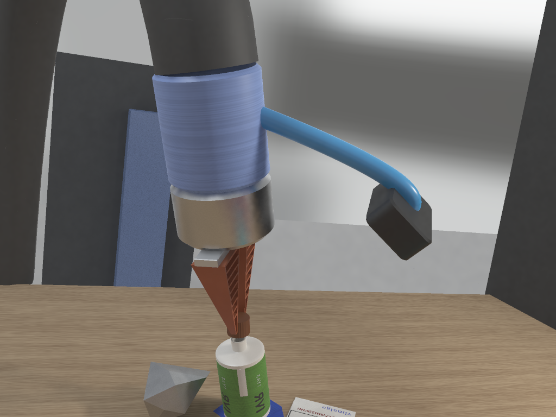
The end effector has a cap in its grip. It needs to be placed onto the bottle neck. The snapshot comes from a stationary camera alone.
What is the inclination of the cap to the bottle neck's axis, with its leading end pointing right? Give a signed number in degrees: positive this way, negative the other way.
-5
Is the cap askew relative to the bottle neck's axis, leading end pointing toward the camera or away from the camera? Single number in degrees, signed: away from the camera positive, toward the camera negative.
-4
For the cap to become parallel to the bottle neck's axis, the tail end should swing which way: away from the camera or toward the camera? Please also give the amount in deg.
4 deg toward
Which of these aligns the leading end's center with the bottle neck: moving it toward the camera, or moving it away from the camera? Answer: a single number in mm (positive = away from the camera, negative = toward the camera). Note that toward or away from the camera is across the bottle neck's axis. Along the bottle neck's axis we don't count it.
0.2
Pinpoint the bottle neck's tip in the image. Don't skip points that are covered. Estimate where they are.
(238, 338)
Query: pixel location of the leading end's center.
(238, 332)
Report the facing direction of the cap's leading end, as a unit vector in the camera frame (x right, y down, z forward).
[0.00, 0.95, 0.31]
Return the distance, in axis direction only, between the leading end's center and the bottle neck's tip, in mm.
5.8
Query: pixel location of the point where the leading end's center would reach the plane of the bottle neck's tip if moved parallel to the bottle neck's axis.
(239, 338)
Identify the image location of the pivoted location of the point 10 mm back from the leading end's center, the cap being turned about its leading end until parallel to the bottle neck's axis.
(237, 322)
